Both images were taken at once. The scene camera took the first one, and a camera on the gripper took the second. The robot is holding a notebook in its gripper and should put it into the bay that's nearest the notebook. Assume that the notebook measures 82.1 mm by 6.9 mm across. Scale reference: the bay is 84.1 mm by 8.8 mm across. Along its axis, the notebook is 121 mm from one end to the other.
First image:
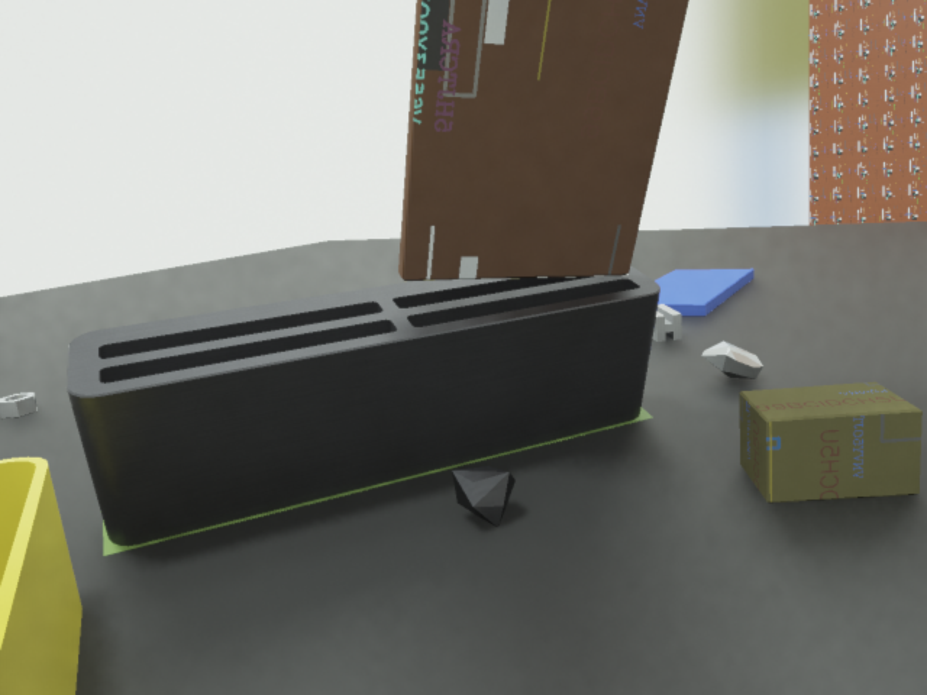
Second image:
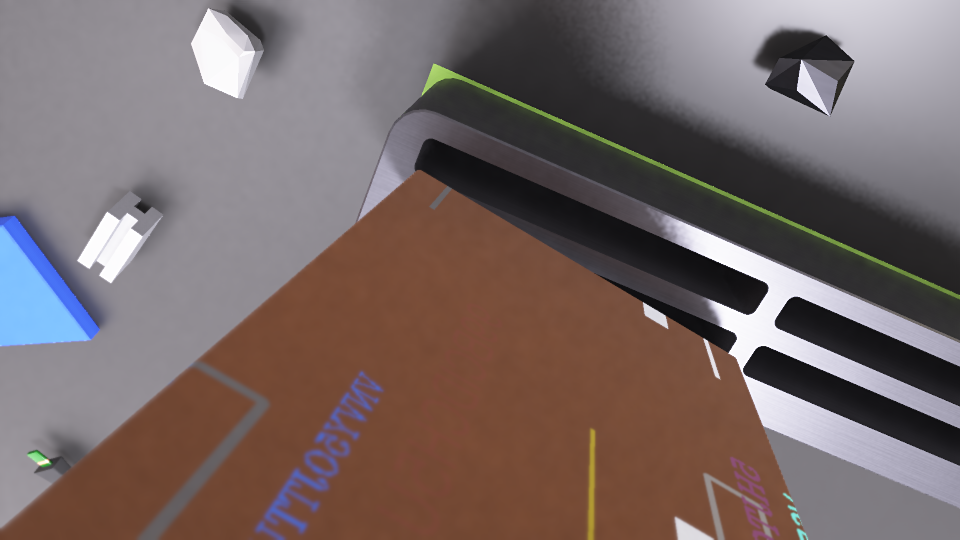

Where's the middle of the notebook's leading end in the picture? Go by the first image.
[517, 275]
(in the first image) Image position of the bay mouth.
[510, 284]
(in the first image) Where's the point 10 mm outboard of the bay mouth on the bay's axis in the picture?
[512, 258]
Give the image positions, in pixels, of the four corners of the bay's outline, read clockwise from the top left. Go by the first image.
[390, 298], [606, 263], [620, 272], [399, 309]
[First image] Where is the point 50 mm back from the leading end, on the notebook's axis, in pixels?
[539, 126]
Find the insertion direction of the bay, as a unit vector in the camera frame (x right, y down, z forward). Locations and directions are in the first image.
[-0.02, 0.87, 0.49]
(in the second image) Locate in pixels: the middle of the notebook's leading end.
[571, 275]
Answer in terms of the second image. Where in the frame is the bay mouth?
[566, 281]
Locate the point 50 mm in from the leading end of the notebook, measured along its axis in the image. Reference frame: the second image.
[559, 383]
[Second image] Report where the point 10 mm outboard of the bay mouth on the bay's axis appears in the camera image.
[568, 299]
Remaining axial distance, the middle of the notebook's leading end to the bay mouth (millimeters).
5 mm
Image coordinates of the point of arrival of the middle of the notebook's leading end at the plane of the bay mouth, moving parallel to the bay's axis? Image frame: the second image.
[570, 267]
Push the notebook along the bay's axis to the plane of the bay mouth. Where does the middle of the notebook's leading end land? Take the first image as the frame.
[516, 288]
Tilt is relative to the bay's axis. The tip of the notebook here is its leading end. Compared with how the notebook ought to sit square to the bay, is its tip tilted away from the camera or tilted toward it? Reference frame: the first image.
Toward it
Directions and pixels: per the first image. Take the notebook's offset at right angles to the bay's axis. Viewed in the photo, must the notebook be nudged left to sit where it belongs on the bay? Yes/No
Yes
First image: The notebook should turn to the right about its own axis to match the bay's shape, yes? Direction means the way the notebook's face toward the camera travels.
Yes
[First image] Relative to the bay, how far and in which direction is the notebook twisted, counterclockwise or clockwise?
It's twisted 6° clockwise.
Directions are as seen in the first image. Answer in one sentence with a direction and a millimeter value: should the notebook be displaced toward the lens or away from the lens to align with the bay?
It should be displaced 3 mm away from the lens.
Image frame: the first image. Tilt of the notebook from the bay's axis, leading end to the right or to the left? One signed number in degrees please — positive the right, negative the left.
-4
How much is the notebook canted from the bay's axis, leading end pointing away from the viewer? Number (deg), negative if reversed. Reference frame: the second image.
3
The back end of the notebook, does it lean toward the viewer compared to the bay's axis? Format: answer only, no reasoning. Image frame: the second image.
Yes
